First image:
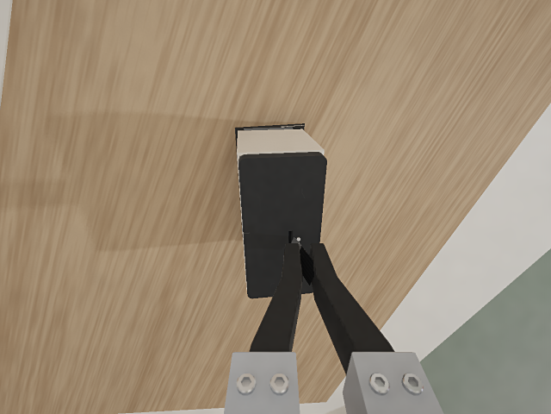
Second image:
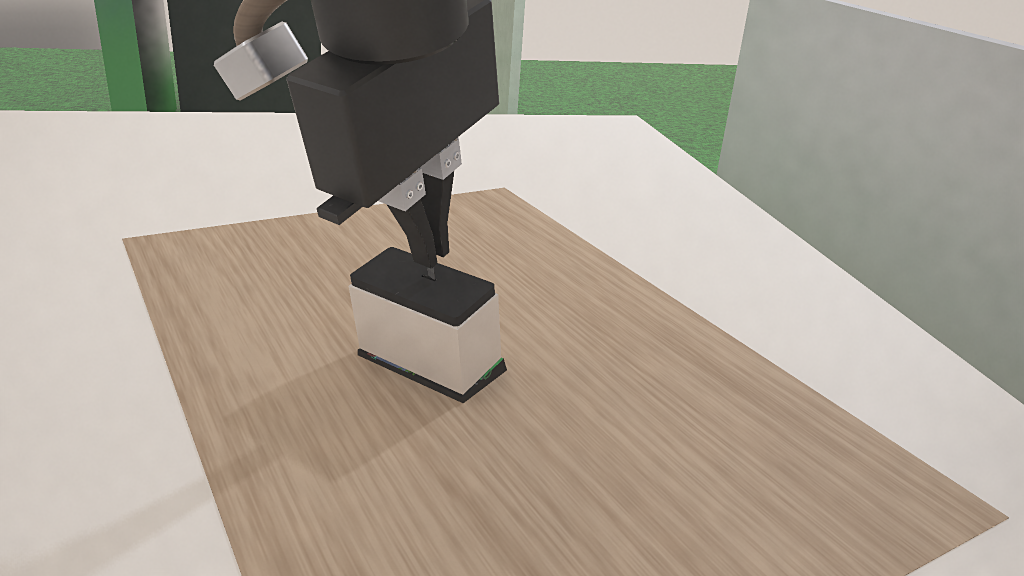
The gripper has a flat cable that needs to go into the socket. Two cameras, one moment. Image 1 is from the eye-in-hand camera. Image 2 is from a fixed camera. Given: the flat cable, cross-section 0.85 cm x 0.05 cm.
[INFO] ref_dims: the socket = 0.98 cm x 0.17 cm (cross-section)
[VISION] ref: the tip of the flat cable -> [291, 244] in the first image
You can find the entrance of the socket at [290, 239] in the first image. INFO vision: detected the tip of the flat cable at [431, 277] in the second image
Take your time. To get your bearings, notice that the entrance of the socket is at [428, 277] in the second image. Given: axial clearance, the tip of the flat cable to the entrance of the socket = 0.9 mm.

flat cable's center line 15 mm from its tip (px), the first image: [302, 259]
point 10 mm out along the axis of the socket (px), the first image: [294, 251]
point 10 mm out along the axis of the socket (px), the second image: [427, 263]
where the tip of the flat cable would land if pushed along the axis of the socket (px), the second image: [431, 278]
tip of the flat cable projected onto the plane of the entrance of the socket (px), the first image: [290, 243]
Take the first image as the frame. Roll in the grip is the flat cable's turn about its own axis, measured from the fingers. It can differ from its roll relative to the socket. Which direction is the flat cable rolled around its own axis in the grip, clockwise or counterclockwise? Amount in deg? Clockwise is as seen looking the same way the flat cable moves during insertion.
23° clockwise
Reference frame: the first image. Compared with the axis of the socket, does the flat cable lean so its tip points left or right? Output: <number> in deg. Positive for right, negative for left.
-11
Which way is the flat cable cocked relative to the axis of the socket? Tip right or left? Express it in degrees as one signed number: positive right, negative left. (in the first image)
-11
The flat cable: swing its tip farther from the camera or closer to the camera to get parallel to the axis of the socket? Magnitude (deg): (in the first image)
4° closer
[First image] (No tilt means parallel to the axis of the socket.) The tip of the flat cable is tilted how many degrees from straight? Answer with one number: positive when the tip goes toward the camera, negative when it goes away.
-4°
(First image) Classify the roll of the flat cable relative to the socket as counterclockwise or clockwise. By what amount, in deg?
25° clockwise
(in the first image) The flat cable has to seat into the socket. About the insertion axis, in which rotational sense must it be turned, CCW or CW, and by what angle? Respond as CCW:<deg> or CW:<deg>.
CCW:25
